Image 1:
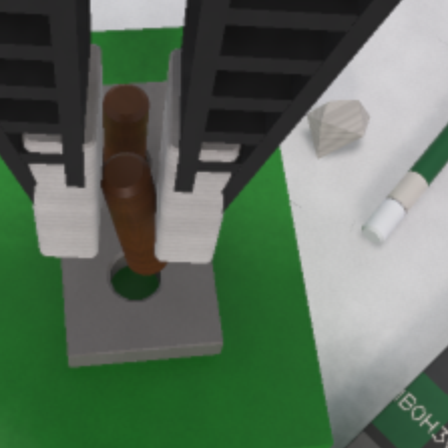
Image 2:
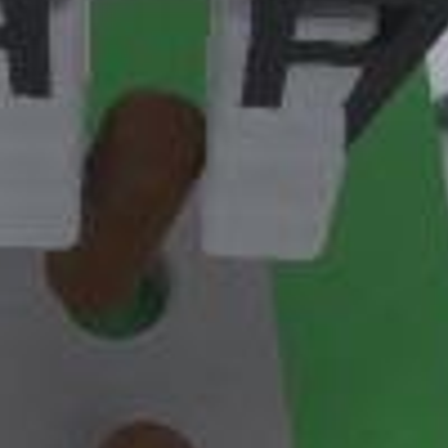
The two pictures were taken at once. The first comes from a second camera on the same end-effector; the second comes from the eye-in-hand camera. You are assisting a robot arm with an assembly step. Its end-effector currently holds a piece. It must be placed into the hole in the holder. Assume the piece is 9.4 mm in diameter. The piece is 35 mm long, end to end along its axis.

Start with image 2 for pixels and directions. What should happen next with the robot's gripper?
Tilt the piece's top 10° to the left and 3° away from the viewer, pivoting on its tip. Shift the piece 2.5 mm to the right and 1.3 mm away from the viewer. Then slide it straight in.
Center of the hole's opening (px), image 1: (135, 275)
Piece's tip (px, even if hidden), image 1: (148, 257)
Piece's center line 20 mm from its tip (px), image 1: (135, 210)
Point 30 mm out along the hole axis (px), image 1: (140, 214)
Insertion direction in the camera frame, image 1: [-0.06, 0.42, 0.90]
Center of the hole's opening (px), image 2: (115, 286)
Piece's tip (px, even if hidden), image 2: (90, 271)
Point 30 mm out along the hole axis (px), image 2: (118, 155)
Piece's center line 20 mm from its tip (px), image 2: (127, 196)
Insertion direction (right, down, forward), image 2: [-0.06, 0.42, 0.90]
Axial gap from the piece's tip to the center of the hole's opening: 6.9 mm
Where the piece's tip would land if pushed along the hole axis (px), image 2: (90, 297)
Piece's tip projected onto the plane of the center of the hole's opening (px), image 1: (147, 269)
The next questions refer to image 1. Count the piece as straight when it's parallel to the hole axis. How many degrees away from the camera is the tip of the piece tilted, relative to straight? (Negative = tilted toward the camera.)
-2°
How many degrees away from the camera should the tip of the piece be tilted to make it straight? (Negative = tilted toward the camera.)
2°
